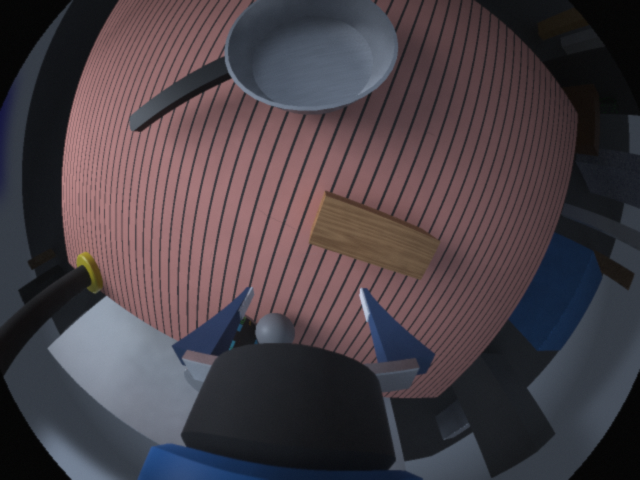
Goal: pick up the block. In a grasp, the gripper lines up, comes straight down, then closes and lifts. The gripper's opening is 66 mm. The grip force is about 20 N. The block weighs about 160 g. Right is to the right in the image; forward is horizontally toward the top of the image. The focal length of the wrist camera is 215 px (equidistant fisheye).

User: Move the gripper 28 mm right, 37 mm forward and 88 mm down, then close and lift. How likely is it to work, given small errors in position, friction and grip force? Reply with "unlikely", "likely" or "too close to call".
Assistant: unlikely
